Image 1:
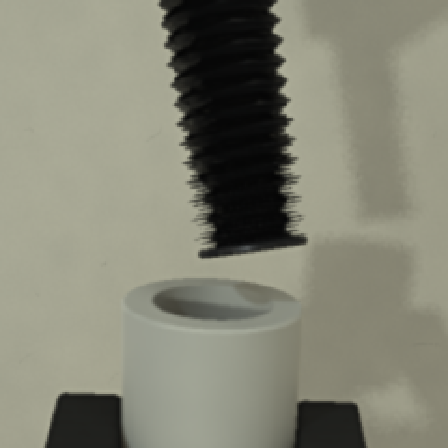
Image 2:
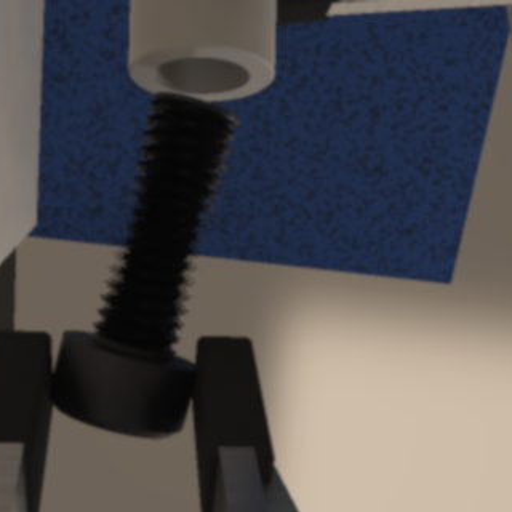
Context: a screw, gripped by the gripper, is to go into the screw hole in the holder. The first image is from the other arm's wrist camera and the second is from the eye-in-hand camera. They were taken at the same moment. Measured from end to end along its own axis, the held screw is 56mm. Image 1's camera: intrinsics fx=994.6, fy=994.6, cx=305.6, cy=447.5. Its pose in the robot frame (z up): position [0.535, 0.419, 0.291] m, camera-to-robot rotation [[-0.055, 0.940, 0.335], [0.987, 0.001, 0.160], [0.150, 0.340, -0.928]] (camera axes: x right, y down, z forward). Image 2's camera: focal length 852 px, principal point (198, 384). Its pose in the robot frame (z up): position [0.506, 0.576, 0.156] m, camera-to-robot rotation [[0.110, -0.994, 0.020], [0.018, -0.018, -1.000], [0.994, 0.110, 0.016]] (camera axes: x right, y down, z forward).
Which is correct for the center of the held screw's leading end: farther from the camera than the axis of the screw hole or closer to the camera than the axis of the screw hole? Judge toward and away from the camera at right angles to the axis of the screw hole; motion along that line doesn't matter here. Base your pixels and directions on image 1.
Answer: farther
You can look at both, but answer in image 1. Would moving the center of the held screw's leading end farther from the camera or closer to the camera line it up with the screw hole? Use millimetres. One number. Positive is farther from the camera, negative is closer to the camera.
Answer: -1.3
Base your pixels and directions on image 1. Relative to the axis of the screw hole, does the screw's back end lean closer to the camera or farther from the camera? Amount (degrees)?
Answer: 13 degrees farther
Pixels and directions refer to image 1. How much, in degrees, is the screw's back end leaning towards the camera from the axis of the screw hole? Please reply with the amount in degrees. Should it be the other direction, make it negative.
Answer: -13
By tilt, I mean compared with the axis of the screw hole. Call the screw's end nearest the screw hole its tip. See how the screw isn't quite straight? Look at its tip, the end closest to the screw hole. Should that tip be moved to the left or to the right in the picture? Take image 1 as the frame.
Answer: Left
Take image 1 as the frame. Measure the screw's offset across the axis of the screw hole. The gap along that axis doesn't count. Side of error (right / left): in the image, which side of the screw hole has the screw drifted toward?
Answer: Right
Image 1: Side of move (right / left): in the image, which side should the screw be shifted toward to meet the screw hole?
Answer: Left
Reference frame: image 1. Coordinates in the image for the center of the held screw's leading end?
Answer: (253, 252)
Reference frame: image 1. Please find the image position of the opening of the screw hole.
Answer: (213, 301)
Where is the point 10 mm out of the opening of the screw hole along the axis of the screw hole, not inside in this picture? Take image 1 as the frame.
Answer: (215, 230)
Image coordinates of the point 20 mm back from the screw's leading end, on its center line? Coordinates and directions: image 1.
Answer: (232, 101)
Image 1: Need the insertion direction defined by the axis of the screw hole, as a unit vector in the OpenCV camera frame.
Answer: [-0.07, 0.91, 0.42]
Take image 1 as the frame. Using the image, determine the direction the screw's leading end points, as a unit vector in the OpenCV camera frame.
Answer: [0.13, 0.97, 0.21]
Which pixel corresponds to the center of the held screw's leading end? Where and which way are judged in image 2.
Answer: (196, 105)
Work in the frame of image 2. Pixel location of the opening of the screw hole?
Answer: (201, 76)
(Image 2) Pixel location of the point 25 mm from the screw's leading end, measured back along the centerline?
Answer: (158, 250)
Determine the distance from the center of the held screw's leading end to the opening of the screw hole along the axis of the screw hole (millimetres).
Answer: 7.1
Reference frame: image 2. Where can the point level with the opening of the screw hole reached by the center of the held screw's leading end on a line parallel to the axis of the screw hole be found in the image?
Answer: (197, 64)
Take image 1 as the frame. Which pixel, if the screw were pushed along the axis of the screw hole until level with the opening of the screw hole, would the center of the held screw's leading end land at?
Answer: (251, 301)
